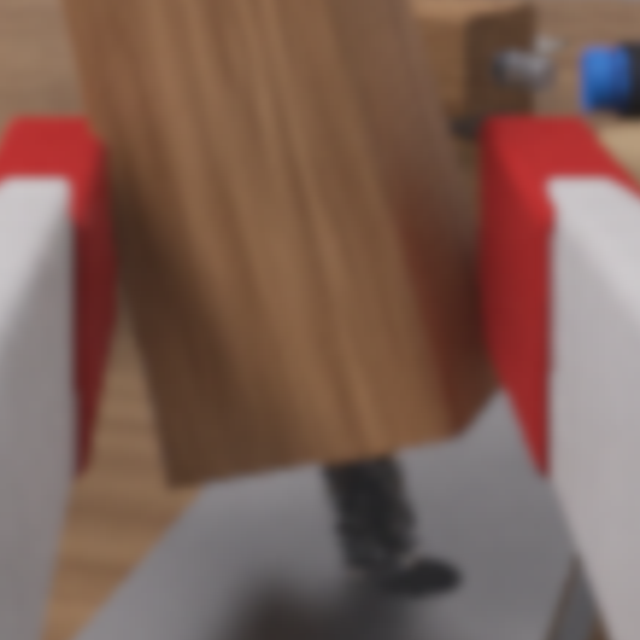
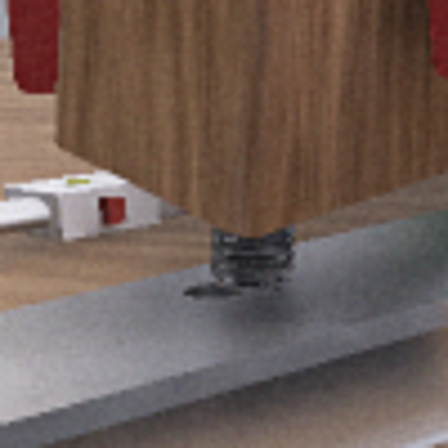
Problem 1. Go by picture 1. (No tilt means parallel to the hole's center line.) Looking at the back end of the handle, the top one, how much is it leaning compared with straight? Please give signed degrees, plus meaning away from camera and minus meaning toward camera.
+9°

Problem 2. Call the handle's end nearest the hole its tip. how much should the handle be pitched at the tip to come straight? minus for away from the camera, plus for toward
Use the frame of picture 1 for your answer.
-9°

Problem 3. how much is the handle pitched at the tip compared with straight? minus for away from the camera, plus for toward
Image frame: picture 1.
+9°

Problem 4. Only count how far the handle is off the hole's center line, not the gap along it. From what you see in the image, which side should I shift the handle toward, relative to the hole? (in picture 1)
The right

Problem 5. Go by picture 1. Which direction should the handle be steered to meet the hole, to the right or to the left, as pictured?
It should be steered to the right.

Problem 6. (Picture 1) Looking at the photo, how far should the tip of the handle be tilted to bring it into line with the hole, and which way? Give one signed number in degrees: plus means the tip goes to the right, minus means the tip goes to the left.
-15°

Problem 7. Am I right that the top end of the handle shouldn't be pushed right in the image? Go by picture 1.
No
